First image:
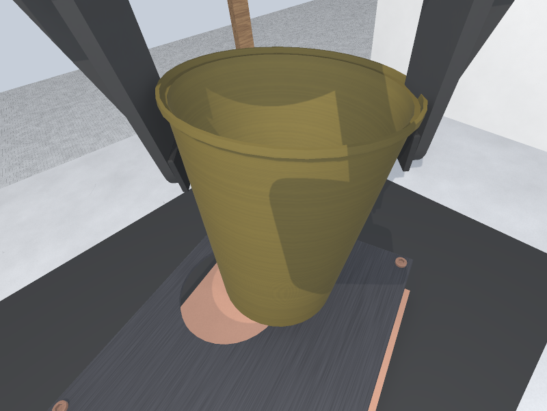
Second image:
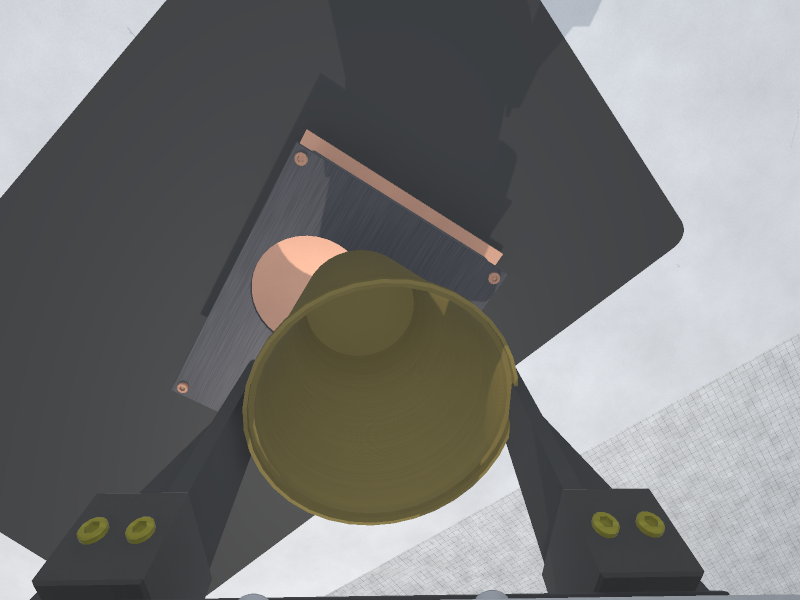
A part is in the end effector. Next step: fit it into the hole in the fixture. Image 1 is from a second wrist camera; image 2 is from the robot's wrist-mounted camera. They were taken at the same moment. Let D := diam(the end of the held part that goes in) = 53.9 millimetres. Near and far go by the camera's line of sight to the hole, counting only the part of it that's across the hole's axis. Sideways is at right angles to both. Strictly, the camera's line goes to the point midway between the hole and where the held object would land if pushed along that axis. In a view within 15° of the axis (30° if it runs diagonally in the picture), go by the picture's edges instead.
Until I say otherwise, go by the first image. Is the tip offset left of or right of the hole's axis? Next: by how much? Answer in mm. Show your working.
Tip at (278, 274), hole at (232, 288)
Gap along the axis ≈ 13.0 mm
Pushed straight in, it lands at (280, 287)
Its miss has a component of 46.1 px right
Scale that way ≈ 1.85 px/mm
Offset = 46.1 / 1.85 = 24.9 mm
Answer: right, 24.9 mm
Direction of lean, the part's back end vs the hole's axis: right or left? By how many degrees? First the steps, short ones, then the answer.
Tip at (278, 274)
50 mm back along its center line: (282, 201)
If it were straight, that would be at (265, 204)
The difference has a component of 17.6 px right
At about 2.53 px/mm, that's 17.6 / 2.53 = 7.0 mm
Its back end leans asin(7.0 / 50) = 8° that way, so its tip points left
Answer: right, 8°
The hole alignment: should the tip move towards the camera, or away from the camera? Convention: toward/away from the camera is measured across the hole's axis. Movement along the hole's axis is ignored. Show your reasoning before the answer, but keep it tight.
The first image: tip at (278, 274), hole at (232, 288)
The second image: tip at (360, 305), hole at (309, 293)
Let g be the gap along the axis, d the offset away from the first image's camera, and s the offset to the right in the first image
s ≈ 24.9 mm
In the first image it looks -3.4 mm out along the axis: 0.54 g + 0.83 d - 0.12 s = -3.4
In the second image it looks -6.5 mm out along the axis: 0.36 g - 0.64 d - 0.68 s = -6.5
Solving: g = 13.0 mm, d = -9.0 mm
Answer: away
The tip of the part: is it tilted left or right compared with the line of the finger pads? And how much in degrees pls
left, 8°
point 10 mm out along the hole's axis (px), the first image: (228, 278)
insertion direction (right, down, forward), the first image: [0.11, 0.71, 0.70]
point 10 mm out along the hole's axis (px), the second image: (306, 300)
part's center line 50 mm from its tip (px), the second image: (370, 346)
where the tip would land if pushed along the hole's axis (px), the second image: (362, 296)
